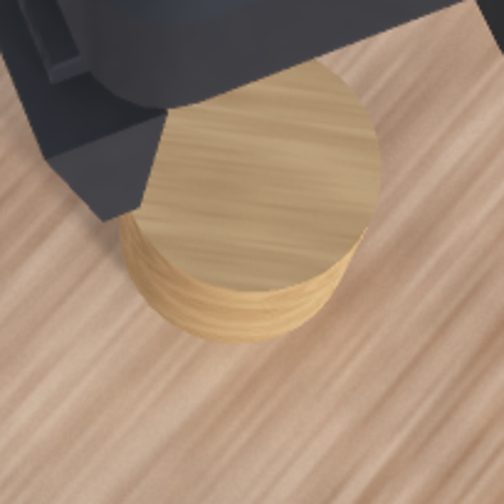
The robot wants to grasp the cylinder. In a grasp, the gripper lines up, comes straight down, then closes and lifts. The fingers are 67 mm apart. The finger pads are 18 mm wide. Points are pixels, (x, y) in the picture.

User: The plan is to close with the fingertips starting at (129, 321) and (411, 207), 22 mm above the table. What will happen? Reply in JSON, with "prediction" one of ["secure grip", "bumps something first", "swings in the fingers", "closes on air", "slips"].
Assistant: {"prediction": "secure grip"}
